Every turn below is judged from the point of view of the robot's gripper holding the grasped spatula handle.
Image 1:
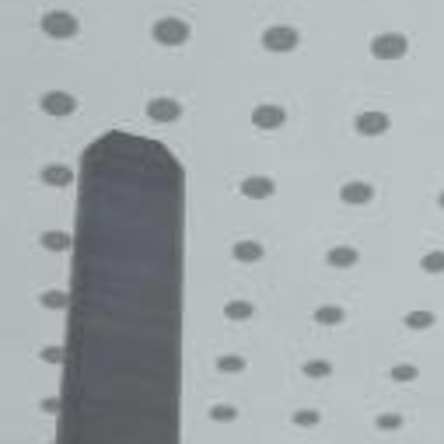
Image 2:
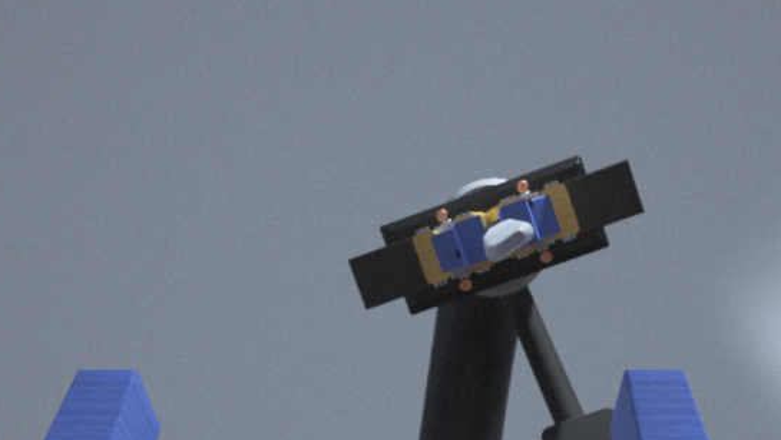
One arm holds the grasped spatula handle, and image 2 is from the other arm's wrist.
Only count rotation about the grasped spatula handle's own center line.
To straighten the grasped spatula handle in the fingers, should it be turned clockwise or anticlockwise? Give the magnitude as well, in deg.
Anticlockwise, 16 degrees

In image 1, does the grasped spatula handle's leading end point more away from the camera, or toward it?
Away
